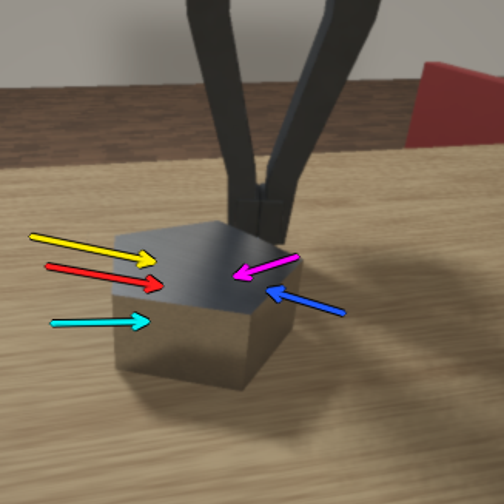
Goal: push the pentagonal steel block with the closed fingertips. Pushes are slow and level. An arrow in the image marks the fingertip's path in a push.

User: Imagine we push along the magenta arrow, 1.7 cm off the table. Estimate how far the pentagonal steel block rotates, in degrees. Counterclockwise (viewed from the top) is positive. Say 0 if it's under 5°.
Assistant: 0
